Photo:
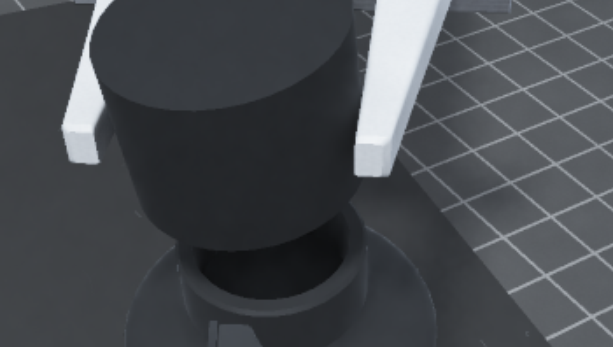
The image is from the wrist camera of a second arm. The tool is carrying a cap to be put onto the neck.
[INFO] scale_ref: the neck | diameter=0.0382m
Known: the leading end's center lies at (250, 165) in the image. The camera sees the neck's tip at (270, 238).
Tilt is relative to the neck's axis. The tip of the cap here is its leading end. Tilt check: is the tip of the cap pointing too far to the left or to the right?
right
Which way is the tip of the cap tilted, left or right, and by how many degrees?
Right, 5 degrees
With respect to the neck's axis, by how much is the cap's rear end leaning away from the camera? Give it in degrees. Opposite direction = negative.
1
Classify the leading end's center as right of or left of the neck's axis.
left
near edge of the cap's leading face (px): (258, 250)
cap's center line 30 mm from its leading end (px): (220, 26)
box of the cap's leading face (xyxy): [136, 90, 366, 252]
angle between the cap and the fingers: 97°
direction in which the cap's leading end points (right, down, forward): [0.16, 0.62, 0.77]
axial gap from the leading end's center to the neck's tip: 19.4 mm
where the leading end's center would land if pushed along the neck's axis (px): (258, 238)
